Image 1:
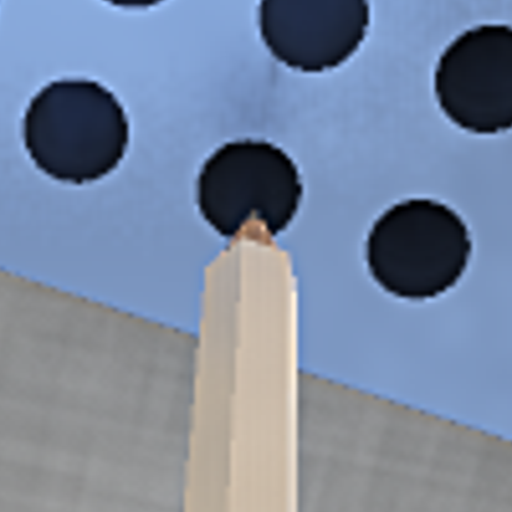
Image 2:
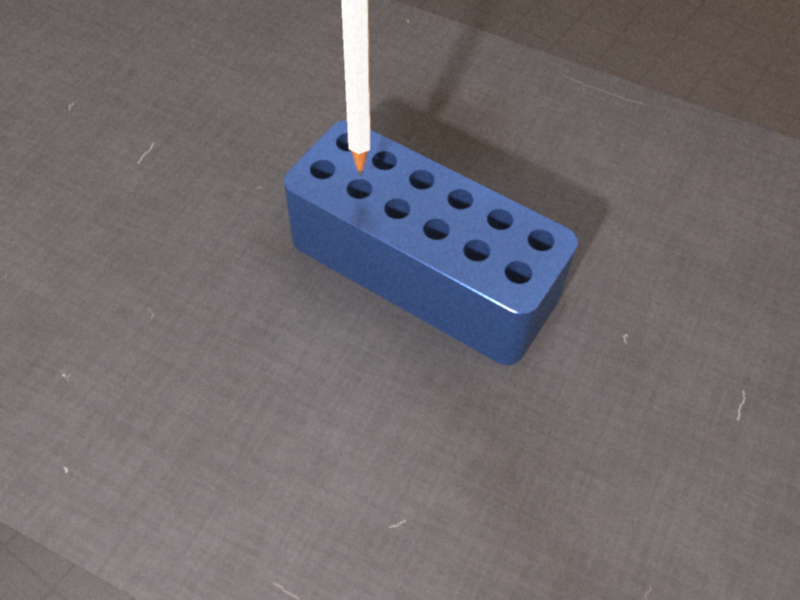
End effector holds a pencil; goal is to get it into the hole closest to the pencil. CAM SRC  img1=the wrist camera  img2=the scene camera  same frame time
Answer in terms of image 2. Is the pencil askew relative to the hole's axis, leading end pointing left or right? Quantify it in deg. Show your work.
Leading end at (360,176)
50 mm back along its center line: (357,92)
If it were straight, that would be at (358,92)
The difference has a component of 0.5 px left
At about 2.51 px/mm, that's 0.5 / 2.51 = 0.2 mm
Its tail end leans asin(0.2 / 50) = 0° that way
Final answer: 0 degrees
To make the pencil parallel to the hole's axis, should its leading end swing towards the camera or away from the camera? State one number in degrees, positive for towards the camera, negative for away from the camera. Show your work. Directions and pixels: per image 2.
If it were straight, the pencil would be seen about 41° from end-on
It's seen about 41° from end-on
Its tail end leans 41 - 41 = 0°
Final answer: 0
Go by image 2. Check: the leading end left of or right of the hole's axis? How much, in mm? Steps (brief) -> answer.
Leading end at (360,176), hole at (359,188)
Gap along the axis ≈ 8.8 mm
Pushed straight in, it lands at (361,188)
Its miss has a component of 1.6 px right
Scale that way ≈ 2.19 px/mm
Offset = 1.6 / 2.19 = 0.7 mm
Final answer: right, 0.7 mm
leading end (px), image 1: (254,217)
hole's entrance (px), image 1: (248,191)
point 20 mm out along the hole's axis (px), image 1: (246,254)
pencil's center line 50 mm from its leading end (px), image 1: (246,403)
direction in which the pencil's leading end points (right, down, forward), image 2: [-0.02, 0.54, 0.84]
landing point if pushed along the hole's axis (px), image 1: (255,190)
